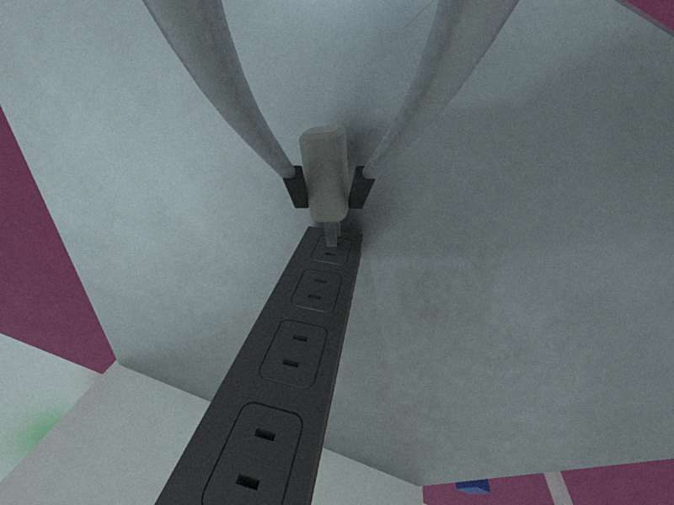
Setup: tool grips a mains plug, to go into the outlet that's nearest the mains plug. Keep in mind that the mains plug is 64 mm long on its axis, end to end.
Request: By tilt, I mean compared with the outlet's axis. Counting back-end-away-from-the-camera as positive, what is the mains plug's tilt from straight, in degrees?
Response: 4.1 degrees
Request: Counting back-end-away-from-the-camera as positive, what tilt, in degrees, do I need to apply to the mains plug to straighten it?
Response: -4.1 degrees
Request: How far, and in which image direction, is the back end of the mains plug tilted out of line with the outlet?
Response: 7.4° to the left
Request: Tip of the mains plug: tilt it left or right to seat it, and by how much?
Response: Left by 7.4°
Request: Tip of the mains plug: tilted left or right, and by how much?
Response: Right by 7.4°
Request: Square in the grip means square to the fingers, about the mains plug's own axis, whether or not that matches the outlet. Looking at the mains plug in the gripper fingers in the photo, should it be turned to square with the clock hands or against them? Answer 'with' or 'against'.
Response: against
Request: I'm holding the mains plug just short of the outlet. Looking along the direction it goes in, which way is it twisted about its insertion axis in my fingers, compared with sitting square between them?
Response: Clockwise
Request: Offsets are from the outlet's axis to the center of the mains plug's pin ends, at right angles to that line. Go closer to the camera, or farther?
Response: Farther.
